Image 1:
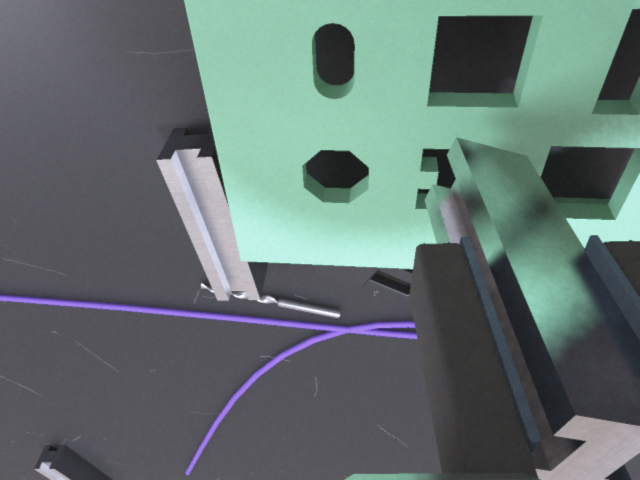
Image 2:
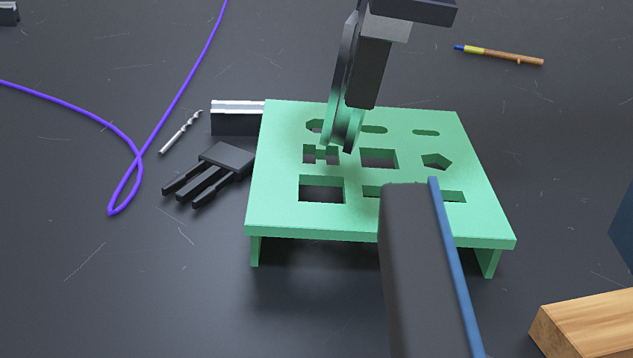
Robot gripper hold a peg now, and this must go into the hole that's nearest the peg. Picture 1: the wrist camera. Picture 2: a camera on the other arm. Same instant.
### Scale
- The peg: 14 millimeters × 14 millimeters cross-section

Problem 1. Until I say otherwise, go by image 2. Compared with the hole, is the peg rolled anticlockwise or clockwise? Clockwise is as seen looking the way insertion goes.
Clockwise
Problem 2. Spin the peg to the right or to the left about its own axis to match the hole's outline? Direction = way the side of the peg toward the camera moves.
Right
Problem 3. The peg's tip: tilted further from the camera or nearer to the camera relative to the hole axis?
Further
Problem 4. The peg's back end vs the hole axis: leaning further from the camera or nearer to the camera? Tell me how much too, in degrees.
Nearer, 5.0°
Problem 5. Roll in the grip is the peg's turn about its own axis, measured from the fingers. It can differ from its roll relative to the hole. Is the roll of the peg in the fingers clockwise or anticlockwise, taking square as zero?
Clockwise
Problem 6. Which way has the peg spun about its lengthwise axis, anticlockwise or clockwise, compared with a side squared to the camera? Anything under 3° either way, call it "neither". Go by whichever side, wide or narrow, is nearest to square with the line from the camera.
Clockwise
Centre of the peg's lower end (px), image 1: (474,178)
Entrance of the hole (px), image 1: (457,181)
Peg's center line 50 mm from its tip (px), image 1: (580,426)
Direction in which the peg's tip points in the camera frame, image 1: [0.00, -0.64, 0.77]
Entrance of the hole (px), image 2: (320,154)
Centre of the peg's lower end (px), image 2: (339,140)
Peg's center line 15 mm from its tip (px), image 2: (346,111)
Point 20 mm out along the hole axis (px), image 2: (324,113)
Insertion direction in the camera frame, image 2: [-0.08, 0.82, 0.57]
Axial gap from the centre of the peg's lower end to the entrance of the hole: 8 mm
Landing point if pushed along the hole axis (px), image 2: (337,156)
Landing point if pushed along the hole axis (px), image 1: (469,152)
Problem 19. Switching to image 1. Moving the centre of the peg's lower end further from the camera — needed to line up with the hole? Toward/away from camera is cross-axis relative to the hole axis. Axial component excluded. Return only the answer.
Yes
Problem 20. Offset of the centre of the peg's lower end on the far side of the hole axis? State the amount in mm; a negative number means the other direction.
-7
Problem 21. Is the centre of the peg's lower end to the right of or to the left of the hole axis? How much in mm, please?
Right, 3 mm
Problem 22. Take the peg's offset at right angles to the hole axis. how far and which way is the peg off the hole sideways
3 mm right
